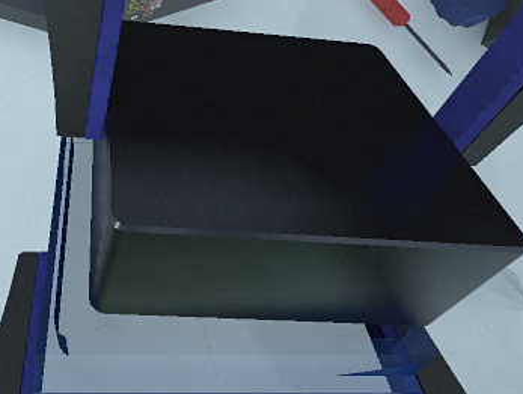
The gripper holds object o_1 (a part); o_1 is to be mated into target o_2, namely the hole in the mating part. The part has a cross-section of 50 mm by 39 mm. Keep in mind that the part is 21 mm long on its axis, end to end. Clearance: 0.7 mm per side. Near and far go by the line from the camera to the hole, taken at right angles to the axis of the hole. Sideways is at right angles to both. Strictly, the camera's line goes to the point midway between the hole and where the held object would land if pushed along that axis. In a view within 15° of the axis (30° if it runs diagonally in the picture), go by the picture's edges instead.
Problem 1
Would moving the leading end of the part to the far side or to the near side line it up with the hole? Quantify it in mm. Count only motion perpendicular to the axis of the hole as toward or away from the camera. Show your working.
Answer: Leading end at (235, 196), hole at (209, 208)
Gap along the axis ≈ 3.3 mm
Pushed straight in, it lands at (232, 207)
Its miss has a component of 8.5 px to the far side
Scale that way ≈ 4.87 px/mm
Offset = 8.5 / 4.87 = 1.7 mm
=> Near side, 1.7 mm

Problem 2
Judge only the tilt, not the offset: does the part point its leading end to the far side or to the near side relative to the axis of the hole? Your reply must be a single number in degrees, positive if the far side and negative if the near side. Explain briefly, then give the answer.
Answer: If it were straight, the part would be seen about 36° from end-on
It's seen about 40° from end-on
Its tail end leans 40 - 36 = 4° to the far side, so its leading end points to the near side
=> -4

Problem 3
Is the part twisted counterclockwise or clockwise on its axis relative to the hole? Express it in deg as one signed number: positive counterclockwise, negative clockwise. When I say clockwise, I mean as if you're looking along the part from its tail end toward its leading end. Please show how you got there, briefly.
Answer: Across its leading end, its midline runs from (94, 187) to (369, 205)
Matched to the hole, that would run from (94, 186) to (370, 207)
So it's rolled about 1° counterclockwise
=> 1

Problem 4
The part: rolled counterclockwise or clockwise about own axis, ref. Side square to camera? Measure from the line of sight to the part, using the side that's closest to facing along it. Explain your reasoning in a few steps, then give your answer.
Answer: Across its leading end, its midline runs from (94, 187) to (369, 205)
Square to the camera, that would run from (117, 127) to (385, 284)
So it's rolled about 34° counterclockwise
=> Counterclockwise

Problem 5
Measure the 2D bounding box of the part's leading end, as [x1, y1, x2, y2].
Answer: [91, 105, 431, 324]

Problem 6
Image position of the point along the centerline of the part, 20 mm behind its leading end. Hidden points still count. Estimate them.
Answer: (275, 117)
